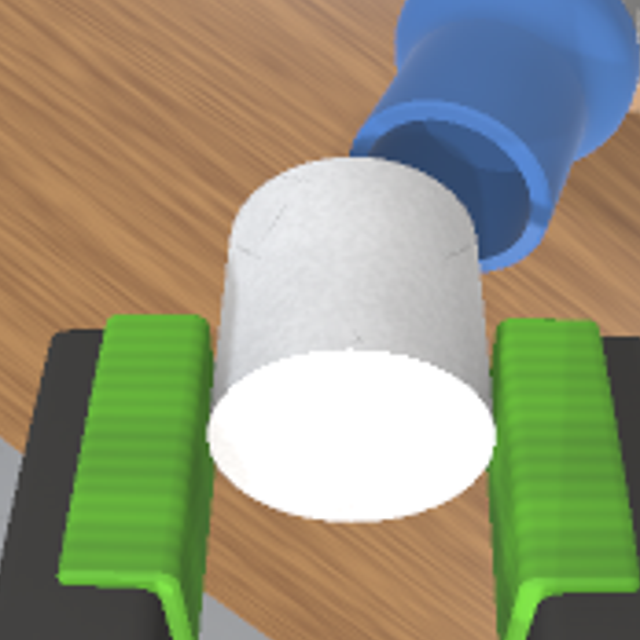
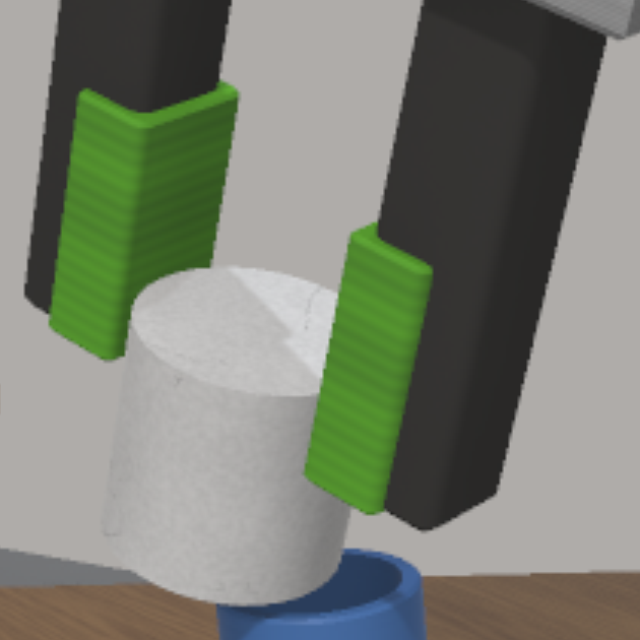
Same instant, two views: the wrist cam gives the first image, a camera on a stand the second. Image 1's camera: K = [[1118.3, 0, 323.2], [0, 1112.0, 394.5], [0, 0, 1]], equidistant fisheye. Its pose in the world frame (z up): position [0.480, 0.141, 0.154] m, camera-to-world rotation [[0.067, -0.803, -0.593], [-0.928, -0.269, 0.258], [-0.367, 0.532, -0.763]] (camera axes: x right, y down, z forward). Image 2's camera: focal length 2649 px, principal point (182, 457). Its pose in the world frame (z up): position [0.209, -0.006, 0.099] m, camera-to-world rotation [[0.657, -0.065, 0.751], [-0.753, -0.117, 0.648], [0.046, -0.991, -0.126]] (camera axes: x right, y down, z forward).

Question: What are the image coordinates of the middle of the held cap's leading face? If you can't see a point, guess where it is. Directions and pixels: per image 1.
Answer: (353, 250)
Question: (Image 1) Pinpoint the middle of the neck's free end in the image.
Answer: (446, 193)
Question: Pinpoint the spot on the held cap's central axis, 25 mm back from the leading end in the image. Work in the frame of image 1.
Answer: (351, 441)
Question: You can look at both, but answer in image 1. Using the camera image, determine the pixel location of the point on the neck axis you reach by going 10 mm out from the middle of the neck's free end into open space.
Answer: (415, 252)
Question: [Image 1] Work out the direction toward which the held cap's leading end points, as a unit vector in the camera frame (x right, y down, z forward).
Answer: [0.03, -0.78, 0.63]
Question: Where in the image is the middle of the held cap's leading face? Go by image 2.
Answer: (221, 535)
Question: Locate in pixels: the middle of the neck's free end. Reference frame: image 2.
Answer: (317, 582)
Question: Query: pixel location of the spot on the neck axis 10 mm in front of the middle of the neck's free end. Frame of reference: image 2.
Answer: (309, 494)
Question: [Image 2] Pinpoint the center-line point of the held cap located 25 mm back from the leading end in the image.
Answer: (257, 332)
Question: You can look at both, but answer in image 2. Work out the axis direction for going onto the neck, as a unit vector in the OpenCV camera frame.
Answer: [0.11, 0.95, 0.30]
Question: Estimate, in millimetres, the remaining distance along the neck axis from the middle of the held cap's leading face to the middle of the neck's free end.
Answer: 6.1 mm
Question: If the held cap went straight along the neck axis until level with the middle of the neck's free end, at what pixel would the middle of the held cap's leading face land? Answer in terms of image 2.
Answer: (227, 588)
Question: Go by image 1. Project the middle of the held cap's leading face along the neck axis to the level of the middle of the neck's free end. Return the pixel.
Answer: (373, 216)
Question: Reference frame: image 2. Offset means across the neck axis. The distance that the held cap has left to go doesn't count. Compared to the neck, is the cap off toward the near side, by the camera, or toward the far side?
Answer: Toward the far side, 1.0 mm.
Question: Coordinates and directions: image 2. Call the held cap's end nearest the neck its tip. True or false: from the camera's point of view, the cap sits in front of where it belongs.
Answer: False
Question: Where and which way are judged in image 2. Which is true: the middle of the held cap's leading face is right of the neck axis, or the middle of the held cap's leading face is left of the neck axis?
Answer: Left
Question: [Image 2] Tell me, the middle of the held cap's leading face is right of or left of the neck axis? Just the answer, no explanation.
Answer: Left
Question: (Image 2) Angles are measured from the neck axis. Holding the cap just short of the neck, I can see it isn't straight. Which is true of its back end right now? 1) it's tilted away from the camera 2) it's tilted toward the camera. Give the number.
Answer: 2
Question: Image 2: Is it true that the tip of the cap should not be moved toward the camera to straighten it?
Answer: No
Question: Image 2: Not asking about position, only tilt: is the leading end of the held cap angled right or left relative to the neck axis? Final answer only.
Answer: Left
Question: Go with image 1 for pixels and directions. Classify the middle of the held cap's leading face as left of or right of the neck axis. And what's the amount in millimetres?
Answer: Left, 5.6 mm
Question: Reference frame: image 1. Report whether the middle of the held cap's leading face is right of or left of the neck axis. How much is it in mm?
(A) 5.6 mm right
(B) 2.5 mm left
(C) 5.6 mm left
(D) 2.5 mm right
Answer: C
